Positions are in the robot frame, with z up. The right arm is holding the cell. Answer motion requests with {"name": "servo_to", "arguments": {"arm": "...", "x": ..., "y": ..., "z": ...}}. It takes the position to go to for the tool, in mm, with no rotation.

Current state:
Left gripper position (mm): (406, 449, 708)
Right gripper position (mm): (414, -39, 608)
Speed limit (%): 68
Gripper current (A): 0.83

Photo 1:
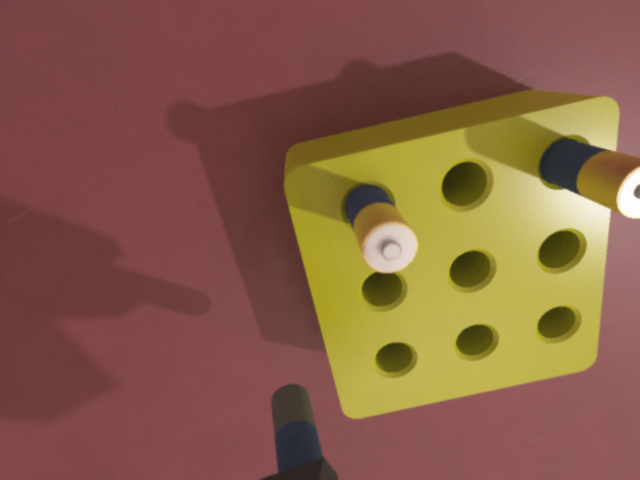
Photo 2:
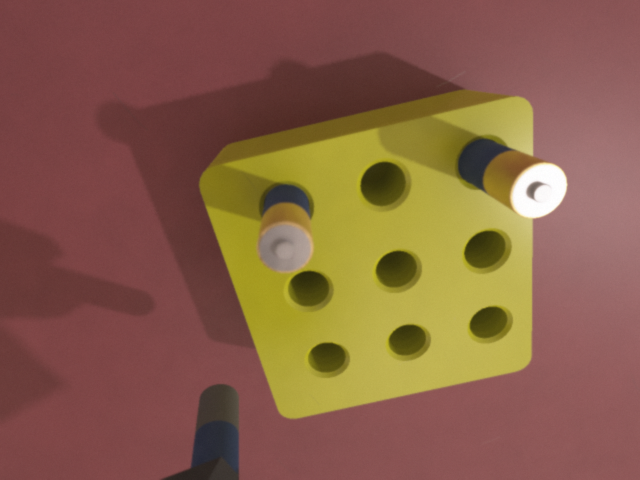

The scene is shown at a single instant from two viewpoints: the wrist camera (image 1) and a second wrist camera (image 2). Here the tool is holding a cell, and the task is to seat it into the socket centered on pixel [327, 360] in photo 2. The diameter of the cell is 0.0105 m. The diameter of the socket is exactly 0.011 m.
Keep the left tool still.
{"name": "servo_to", "arguments": {"arm": "left", "x": 406, "y": 449, "z": 708}}

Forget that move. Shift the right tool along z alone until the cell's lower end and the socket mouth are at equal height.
{"name": "servo_to", "arguments": {"arm": "right", "x": 414, "y": -39, "z": 602}}
